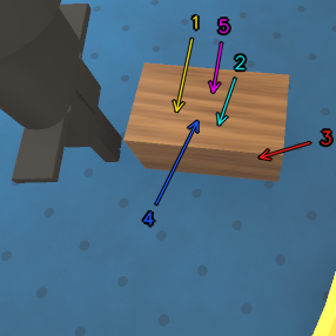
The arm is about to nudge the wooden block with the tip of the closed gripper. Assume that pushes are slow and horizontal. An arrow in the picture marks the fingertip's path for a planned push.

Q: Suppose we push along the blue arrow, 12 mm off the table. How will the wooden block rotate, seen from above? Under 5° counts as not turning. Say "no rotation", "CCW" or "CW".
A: CW

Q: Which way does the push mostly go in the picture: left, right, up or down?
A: up
